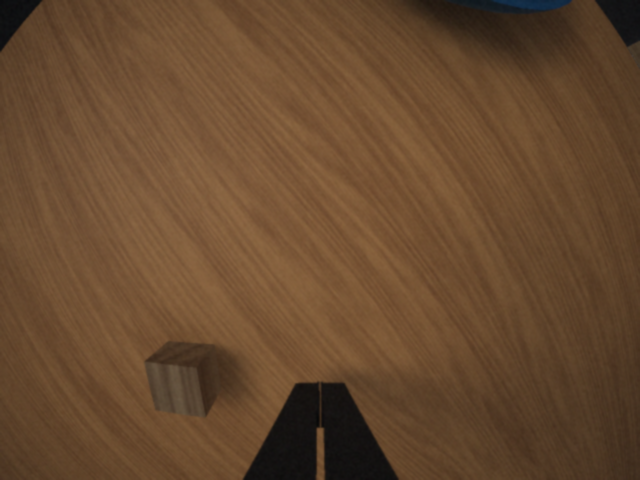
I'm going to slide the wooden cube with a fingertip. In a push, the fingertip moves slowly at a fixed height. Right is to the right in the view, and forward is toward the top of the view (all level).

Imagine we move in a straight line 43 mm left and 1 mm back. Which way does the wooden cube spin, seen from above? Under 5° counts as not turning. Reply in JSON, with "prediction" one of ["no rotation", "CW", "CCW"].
{"prediction": "no rotation"}

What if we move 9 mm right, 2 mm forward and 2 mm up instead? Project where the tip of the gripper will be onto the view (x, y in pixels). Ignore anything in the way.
(348, 386)

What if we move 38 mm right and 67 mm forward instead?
(441, 187)
